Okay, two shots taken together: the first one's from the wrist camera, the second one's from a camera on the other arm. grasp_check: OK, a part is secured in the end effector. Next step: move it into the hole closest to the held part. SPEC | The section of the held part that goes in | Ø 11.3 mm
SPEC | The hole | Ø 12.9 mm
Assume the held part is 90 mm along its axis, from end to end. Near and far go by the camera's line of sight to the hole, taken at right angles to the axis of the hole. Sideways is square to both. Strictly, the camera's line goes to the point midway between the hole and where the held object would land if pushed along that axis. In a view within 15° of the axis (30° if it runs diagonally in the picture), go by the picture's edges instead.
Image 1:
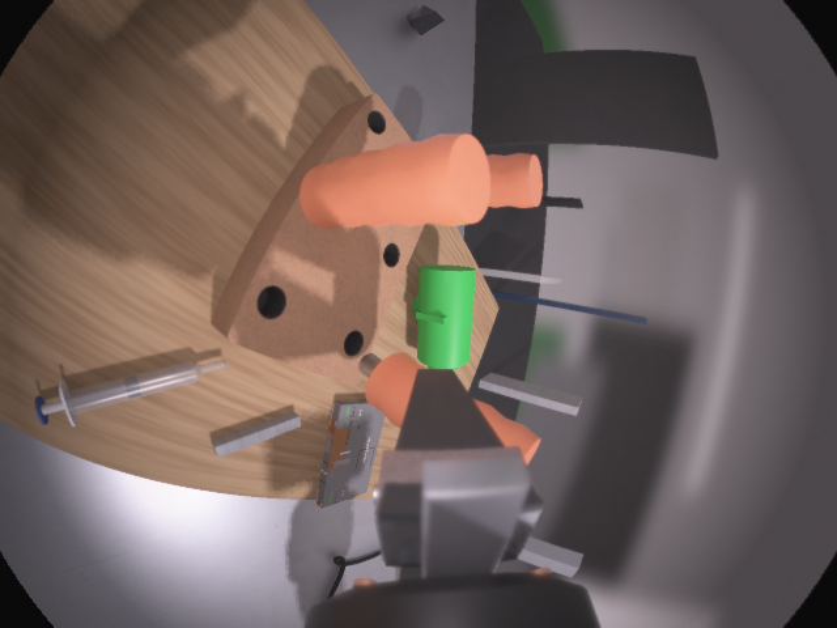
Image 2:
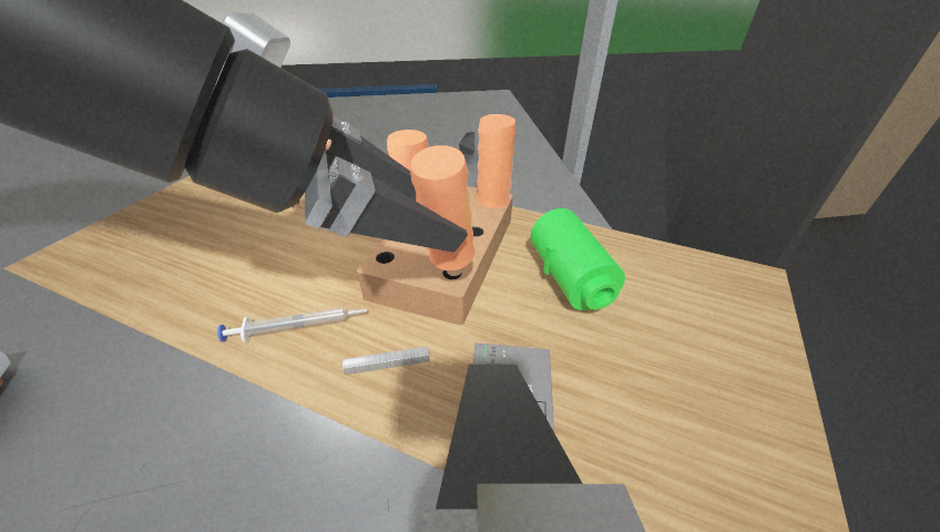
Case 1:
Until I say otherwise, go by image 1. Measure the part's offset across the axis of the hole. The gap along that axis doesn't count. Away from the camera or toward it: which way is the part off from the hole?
away
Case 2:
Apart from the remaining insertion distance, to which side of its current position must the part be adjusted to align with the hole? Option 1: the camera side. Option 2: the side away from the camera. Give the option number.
1
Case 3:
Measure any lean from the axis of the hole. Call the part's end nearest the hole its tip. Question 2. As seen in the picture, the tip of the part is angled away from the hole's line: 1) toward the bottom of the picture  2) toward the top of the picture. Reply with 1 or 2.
2
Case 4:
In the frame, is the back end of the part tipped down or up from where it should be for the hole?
down
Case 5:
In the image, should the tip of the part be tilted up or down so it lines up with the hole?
down
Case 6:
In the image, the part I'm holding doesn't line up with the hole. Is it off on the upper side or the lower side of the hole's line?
lower
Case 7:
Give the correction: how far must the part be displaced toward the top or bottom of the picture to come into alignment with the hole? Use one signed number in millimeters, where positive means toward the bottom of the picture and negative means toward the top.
-6.9 mm
